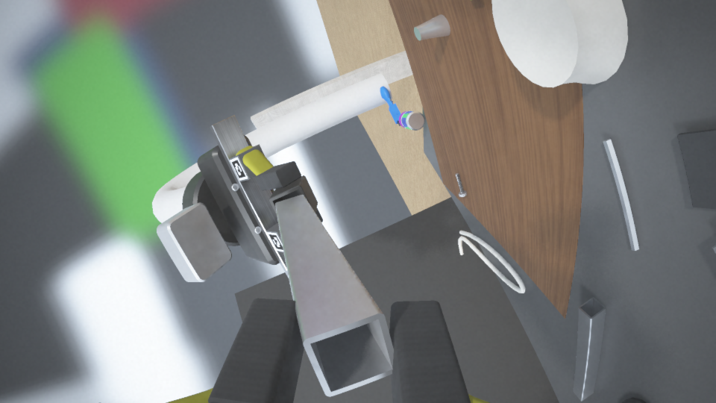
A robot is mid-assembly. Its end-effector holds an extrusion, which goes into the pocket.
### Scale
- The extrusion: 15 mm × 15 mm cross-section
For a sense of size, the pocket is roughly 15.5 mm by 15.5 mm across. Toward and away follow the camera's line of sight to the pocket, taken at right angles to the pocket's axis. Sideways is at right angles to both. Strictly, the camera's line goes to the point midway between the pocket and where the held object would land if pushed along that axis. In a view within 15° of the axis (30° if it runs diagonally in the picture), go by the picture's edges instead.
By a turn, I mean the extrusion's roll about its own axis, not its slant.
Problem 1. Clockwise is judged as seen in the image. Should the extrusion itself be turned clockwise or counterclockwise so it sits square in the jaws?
Clockwise
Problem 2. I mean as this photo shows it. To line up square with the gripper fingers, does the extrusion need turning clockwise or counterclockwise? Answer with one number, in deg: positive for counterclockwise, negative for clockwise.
-15
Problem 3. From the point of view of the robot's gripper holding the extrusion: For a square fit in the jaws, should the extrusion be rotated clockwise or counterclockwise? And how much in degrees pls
Clockwise, 15°
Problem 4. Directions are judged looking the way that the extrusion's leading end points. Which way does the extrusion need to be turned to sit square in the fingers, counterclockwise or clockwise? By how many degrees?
Clockwise, 15°
